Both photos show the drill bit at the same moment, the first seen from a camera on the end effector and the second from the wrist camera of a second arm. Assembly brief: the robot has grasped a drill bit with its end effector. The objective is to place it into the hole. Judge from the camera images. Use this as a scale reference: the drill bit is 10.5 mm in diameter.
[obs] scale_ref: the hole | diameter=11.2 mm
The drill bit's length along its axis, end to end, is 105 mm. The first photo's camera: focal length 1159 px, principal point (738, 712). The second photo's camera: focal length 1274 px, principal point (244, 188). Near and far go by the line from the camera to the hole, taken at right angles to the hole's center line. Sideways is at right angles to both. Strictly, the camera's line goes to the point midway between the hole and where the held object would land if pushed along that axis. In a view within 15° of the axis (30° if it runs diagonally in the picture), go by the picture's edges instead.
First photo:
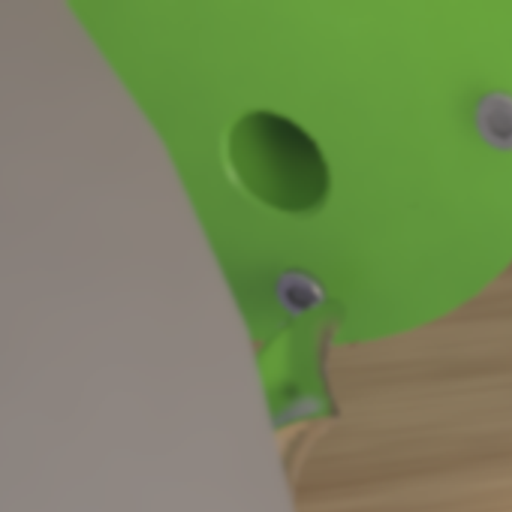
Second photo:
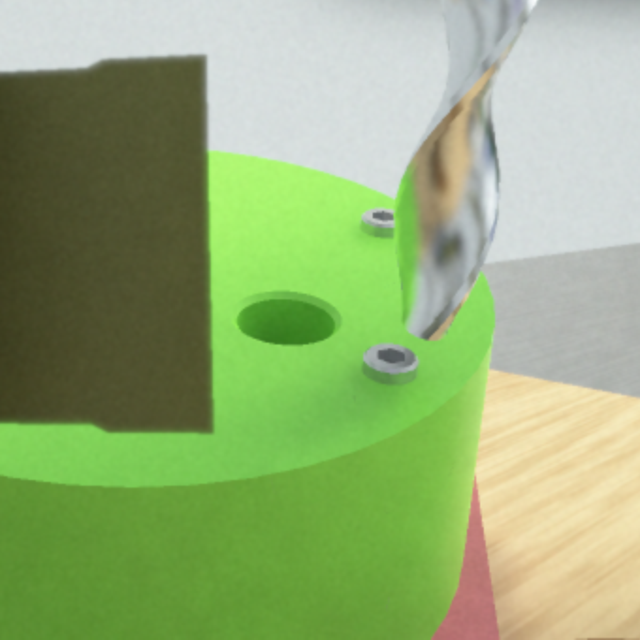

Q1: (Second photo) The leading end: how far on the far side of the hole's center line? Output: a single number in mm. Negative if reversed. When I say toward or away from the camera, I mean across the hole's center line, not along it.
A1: -8.4
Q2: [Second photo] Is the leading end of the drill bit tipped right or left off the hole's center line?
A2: Left
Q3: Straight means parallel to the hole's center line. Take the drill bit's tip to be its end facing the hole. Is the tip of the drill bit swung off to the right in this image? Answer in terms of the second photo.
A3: No.
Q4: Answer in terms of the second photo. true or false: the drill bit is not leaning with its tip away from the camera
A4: true
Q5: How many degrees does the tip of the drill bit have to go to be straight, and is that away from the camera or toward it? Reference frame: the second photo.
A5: 12°, away from the camera
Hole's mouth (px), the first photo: (275, 166)
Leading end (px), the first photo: (313, 328)
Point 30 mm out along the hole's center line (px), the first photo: (161, 299)
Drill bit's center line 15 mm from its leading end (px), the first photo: (295, 391)
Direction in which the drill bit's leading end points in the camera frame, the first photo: [-0.12, -0.71, 0.70]
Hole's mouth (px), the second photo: (286, 317)
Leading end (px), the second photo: (424, 324)
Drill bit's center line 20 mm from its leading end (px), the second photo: (460, 137)
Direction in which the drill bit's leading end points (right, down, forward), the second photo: [-0.15, 0.97, 0.20]
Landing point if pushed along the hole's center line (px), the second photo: (419, 368)
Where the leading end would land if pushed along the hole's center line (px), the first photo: (327, 306)
